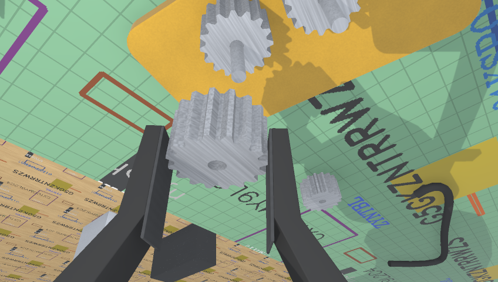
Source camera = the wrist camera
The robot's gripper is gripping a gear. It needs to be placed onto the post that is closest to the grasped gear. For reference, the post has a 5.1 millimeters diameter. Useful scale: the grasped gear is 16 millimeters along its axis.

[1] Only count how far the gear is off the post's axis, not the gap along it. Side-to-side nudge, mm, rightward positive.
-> 6 mm
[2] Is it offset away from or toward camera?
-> Away
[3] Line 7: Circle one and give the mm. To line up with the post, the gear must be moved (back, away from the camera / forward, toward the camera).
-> Forward, toward the camera, 3 mm
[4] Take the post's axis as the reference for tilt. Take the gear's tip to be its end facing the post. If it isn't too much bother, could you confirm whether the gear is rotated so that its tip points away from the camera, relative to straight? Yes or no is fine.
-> No
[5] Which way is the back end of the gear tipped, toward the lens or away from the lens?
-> Away from the lens
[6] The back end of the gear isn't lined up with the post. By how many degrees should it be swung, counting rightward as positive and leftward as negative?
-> +5°
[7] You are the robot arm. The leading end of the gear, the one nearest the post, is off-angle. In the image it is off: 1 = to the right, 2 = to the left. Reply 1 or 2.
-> 1
